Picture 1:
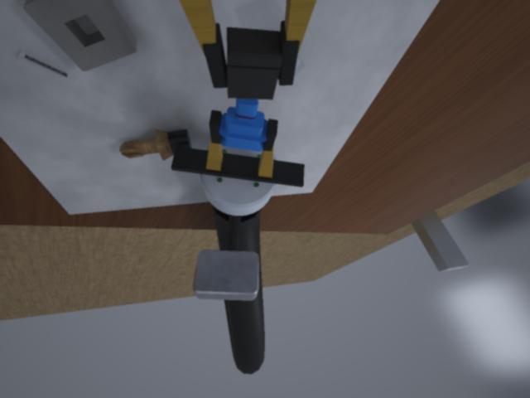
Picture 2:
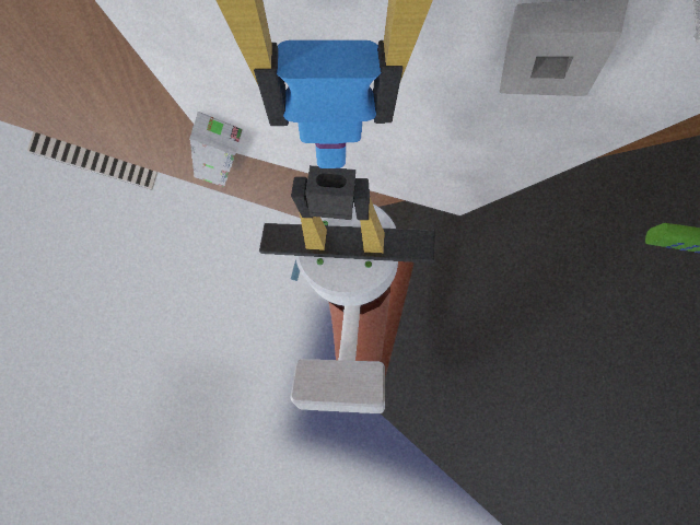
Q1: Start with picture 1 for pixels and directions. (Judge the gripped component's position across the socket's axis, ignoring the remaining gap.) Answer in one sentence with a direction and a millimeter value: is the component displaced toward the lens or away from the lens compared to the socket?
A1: It is displaced 1.2 mm away from the lens.
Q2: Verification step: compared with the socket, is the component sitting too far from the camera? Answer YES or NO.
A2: YES
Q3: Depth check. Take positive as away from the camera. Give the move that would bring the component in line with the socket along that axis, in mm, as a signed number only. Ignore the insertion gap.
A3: -1.2
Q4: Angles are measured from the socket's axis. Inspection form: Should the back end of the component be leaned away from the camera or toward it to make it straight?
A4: The back end should be leaned 6° toward the camera.
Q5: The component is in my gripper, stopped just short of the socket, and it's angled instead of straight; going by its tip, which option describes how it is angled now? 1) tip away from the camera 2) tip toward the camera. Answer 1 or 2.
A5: 2
